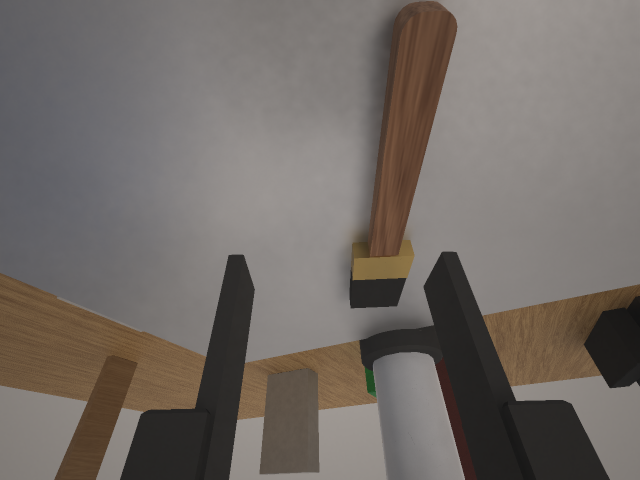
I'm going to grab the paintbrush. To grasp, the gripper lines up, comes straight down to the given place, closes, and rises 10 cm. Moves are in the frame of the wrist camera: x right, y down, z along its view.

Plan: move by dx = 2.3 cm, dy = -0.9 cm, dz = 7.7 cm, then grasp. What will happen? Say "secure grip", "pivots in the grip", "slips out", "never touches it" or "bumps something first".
secure grip
